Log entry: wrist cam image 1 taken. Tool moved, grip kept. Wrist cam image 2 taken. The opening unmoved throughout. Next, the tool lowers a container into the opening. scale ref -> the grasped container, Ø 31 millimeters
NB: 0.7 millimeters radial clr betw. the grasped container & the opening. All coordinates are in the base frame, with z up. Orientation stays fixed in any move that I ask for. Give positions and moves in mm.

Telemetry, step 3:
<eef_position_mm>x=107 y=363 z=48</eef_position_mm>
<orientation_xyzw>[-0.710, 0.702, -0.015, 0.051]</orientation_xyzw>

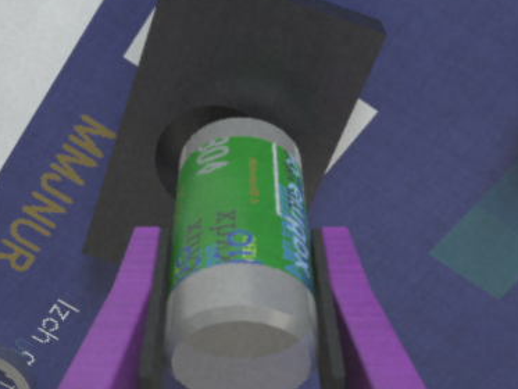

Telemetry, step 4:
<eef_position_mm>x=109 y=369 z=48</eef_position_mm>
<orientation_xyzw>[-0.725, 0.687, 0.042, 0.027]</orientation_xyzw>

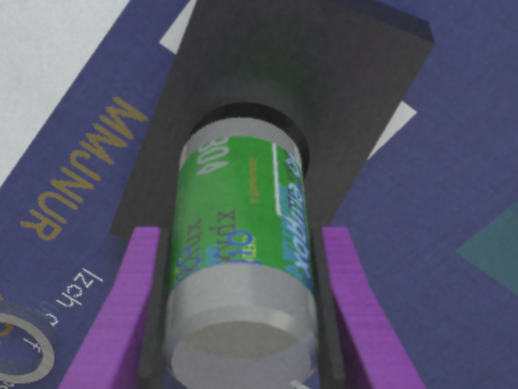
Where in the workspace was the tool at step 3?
x=107 y=363 z=48
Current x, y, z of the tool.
x=109 y=369 z=48
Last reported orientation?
[-0.725, 0.687, 0.042, 0.027]
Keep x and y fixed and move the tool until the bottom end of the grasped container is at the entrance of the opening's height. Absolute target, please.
x=109 y=369 z=46
